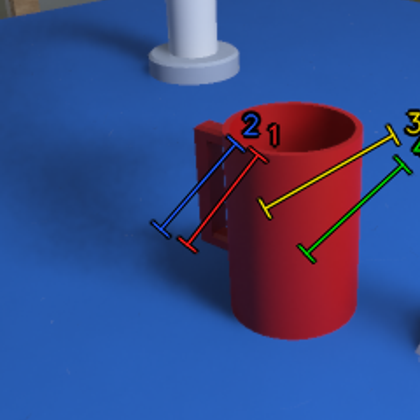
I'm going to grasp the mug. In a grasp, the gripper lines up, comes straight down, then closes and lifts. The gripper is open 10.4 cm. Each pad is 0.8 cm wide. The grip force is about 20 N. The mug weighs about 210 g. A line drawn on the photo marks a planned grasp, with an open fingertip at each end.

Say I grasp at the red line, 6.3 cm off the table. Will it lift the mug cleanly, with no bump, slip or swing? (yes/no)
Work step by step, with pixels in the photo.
Open fingertips: [187, 244] and [258, 154]
Way in: clear.
The fingers overlap it by 4.1 cm from their tips.
Width at the pads: 3.2 cm
Once gripped, the pads press on it head-on.
Weight: about 210 g
Center of mass: [283, 224], 2.7 cm horizontally from the middle of where it's gripped
The pads can hold that.
Answer: yes
